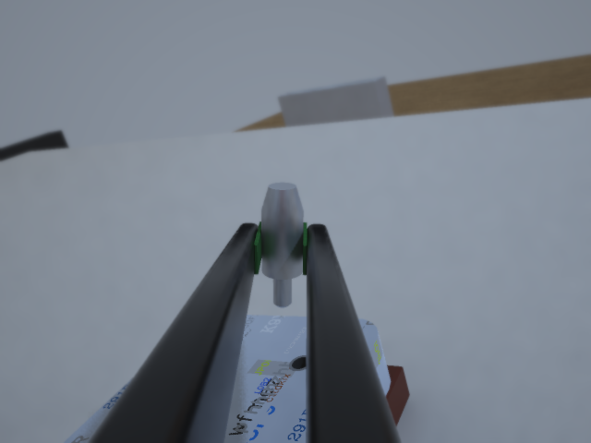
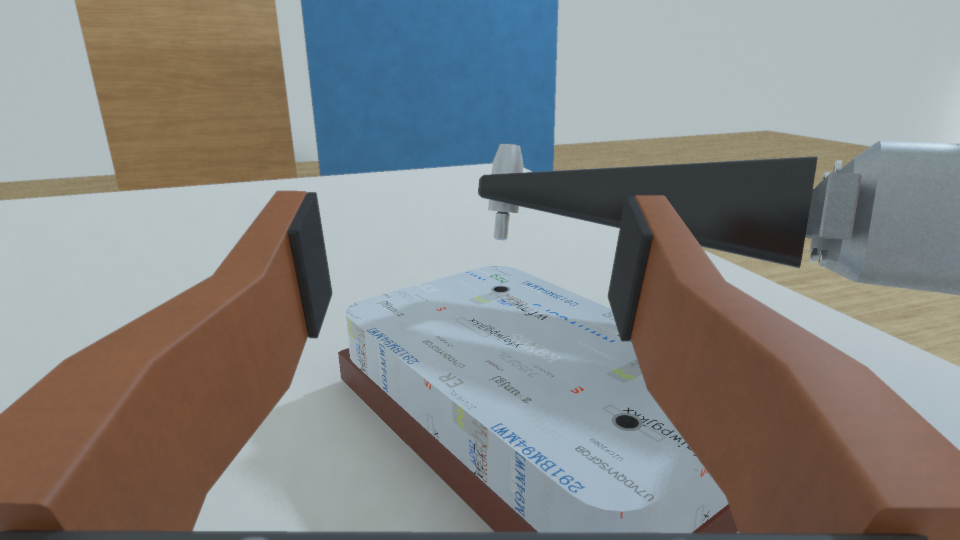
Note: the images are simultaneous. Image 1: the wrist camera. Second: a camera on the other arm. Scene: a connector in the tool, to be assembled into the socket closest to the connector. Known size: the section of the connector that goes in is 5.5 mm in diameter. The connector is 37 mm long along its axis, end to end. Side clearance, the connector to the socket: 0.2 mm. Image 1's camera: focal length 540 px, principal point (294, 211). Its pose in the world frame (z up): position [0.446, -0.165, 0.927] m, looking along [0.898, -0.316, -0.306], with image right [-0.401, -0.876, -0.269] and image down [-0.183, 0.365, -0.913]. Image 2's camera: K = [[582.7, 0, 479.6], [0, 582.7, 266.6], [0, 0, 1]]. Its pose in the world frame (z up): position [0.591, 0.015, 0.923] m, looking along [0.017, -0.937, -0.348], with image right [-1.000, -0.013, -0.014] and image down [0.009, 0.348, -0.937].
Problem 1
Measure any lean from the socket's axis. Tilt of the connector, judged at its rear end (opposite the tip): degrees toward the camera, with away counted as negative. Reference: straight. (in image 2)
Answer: -15°
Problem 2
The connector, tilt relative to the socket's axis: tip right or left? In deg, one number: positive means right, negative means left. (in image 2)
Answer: -6
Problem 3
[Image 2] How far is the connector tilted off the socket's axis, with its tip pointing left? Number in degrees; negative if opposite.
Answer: 6
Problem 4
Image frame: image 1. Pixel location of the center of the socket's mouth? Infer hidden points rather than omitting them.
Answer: (301, 363)
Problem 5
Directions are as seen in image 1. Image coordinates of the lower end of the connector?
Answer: (282, 304)
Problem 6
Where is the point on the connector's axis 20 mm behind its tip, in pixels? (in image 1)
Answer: (282, 242)
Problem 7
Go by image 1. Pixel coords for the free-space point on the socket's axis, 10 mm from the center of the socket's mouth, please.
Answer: (292, 335)
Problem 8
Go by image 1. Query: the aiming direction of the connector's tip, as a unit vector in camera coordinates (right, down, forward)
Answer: [-0.01, 0.95, 0.31]
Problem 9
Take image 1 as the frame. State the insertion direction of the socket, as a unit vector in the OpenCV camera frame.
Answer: [0.27, 0.91, 0.31]
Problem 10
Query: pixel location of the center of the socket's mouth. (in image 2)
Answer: (500, 289)
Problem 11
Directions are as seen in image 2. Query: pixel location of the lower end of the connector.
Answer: (500, 239)
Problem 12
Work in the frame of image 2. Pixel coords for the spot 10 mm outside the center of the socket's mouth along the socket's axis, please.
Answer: (500, 266)
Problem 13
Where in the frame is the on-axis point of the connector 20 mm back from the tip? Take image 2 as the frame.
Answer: (505, 188)
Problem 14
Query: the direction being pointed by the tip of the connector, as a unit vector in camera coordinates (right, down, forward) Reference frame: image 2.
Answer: [-0.10, 0.99, 0.10]
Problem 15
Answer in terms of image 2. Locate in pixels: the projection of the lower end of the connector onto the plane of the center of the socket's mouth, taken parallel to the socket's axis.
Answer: (500, 289)
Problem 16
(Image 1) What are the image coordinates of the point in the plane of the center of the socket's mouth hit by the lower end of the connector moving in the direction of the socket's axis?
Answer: (301, 362)
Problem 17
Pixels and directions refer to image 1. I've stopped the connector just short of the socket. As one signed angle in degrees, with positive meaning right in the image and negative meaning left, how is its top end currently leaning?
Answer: 16°
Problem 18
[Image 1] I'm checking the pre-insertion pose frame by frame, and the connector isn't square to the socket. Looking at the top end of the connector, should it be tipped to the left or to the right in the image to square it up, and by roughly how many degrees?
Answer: To the left, about 16°
